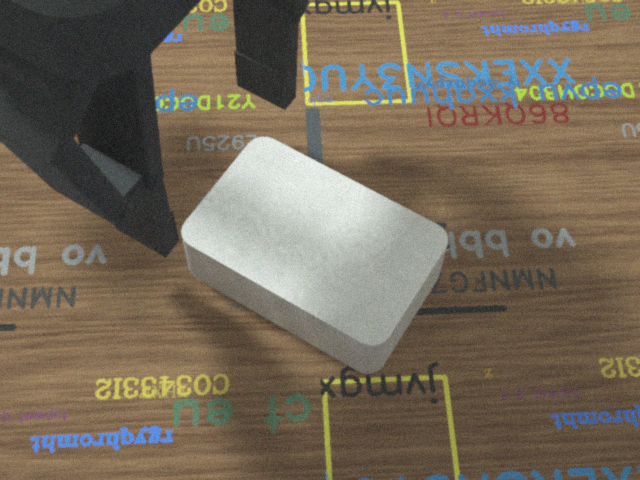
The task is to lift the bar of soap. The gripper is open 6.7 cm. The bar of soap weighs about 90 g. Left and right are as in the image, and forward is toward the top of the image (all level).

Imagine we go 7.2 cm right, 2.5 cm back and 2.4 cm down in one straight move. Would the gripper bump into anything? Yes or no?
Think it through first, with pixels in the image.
Path of the gripper's tip: [209, 159] to [404, 253]
Height above the table: 3.1 cm to 0.7 cm
After 2.1 cm, a finger hits the bar of soap at [183, 239].
Answer: Yes
